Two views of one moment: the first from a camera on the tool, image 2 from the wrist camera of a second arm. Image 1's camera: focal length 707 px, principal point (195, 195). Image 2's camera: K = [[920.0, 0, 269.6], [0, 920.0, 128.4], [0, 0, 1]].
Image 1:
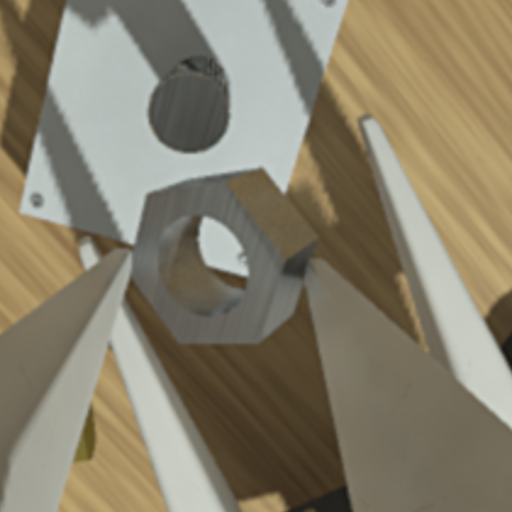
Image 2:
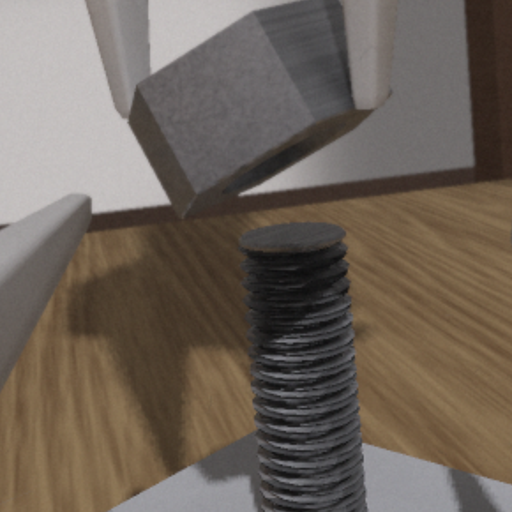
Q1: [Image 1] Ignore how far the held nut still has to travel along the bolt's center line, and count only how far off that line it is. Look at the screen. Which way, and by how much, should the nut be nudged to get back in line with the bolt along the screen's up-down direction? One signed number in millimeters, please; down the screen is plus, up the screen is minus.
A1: -26 mm
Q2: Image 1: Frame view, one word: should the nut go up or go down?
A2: up
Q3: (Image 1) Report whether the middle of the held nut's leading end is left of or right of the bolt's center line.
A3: Right
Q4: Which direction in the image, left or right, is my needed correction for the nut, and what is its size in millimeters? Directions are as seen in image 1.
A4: Left, 12 mm
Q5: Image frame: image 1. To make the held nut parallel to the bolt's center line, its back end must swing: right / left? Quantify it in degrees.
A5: 28 degrees right
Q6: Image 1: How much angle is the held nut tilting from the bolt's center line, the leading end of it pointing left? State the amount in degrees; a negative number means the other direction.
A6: -28
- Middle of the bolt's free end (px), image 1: (188, 113)
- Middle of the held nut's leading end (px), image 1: (240, 244)
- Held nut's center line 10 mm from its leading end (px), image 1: (218, 257)
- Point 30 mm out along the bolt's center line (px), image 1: (179, 135)
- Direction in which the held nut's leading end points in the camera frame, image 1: [0.51, -0.20, 0.84]
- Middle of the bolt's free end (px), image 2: (291, 232)
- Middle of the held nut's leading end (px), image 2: (284, 158)
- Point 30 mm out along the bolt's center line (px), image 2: (278, 65)
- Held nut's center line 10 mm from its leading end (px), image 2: (250, 100)
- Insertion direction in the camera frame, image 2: [0.08, 0.99, 0.09]
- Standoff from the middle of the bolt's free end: 17 mm
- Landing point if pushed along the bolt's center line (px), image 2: (293, 273)
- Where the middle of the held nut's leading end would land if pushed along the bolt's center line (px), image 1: (239, 222)
